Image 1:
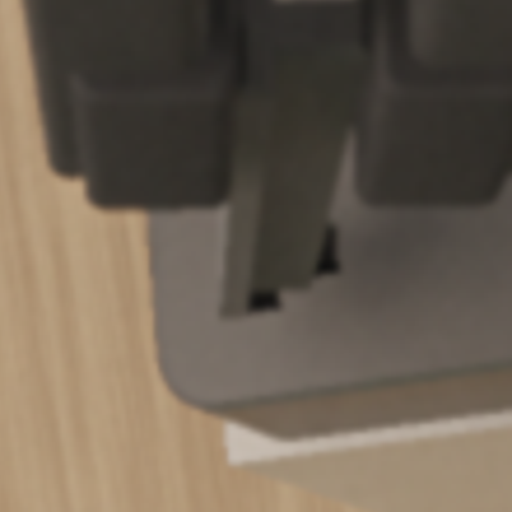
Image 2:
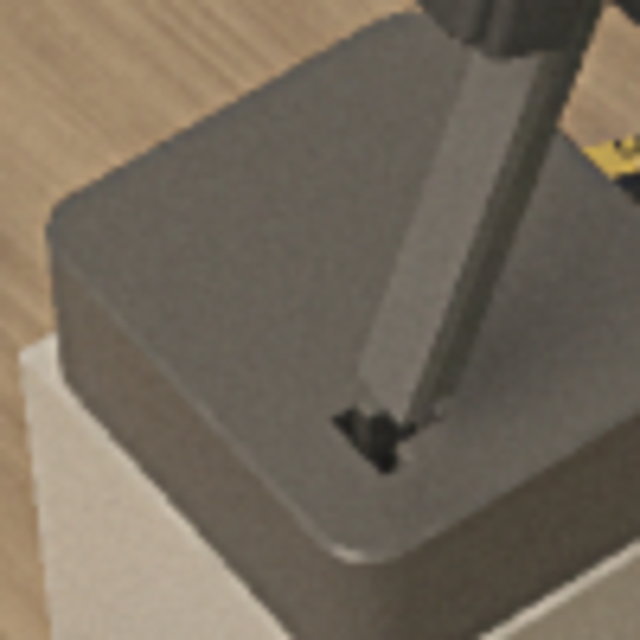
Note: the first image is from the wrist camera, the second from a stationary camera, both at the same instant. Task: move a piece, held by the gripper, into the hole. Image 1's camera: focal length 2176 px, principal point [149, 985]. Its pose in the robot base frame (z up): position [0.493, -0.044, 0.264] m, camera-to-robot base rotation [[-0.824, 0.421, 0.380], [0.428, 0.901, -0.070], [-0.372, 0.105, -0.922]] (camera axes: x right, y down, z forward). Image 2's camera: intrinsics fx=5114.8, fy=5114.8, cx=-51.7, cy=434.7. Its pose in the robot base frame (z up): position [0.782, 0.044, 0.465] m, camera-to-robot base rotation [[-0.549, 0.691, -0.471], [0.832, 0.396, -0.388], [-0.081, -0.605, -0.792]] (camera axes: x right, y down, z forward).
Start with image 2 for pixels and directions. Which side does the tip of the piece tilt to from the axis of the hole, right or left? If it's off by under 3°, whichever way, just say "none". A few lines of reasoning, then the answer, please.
Tip at [409, 395]
30 mm back along its center line: [503, 149]
If it were straight, that would be at [406, 190]
The difference has a component of 98.7 px right
At about 11.21 px/mm, that's 98.7 / 11.21 = 8.8 mm
Its back end leans asin(8.8 / 30) = 17° that way, so its tip points left
Answer: left

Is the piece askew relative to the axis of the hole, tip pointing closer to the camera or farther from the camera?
closer

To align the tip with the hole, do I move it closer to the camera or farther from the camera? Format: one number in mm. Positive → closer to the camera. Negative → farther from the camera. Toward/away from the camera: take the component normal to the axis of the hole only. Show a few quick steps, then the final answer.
Image 2: tip at [409, 395], hole at [393, 424]
Image 1: tip at [264, 272], hole at [290, 256]
Let g be the gap along the axis, d the offset away from image 2's camera, and s the offset to the right in image 2
s ≈ 1.6 mm
In image 2 it looks 2.7 mm out along the axis: 0.61 g + 0.79 d = 2.7
In image 1 it looks 2.3 mm across the axis (down is positive): -1.0 d - 0.05 s = 2.3
Solving: g = 7.5 mm, d = -2.4 mm
Answer: -2.4

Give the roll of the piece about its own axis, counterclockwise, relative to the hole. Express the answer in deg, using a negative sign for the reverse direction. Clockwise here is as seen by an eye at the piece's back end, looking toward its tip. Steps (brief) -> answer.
Across its tip, its midline runs from [390, 372] to [429, 418]
Matched to the hole, that would run from [388, 373] to [431, 418]
So it's rolled about 4° clockwise
Answer: -4
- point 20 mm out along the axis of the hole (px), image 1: [212, 204]
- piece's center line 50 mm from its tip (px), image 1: [294, 83]
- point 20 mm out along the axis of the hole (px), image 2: [390, 293]
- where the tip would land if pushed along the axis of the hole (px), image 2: [410, 444]
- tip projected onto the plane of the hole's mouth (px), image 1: [291, 289]
